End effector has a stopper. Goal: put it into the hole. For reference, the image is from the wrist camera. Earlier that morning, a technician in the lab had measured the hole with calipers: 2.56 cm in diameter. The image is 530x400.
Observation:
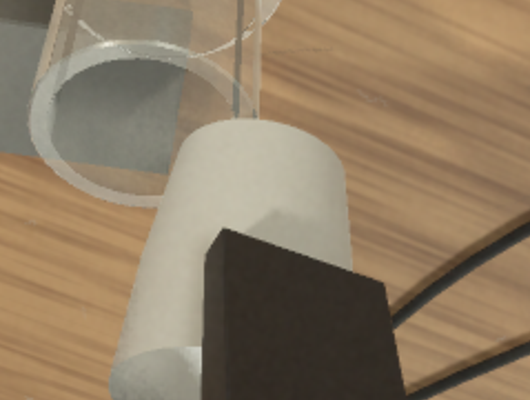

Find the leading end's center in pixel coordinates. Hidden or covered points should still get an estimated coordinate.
[260, 169]
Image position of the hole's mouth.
[142, 130]
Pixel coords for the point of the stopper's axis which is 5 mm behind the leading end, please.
[256, 205]
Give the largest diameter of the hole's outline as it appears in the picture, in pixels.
191 px
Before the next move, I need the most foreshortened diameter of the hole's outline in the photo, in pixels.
136 px
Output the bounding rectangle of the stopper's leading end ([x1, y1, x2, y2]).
[178, 118, 344, 215]
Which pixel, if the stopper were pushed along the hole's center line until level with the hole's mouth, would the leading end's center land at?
[261, 124]
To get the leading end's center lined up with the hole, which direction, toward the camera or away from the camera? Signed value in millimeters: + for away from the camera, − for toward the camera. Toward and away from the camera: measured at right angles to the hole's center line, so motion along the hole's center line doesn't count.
2.9
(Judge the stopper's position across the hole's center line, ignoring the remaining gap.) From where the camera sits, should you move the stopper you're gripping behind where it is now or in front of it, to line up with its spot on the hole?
Behind
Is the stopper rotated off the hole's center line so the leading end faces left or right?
right
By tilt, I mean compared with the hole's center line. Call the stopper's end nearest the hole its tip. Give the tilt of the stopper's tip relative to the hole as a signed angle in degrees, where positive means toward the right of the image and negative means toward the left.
+5°
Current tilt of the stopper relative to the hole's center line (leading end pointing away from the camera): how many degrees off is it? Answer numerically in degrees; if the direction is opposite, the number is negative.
-10
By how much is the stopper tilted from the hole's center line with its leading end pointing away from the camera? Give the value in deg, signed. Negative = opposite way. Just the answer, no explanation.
-10
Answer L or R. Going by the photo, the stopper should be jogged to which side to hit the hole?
L
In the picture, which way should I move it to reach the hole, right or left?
left
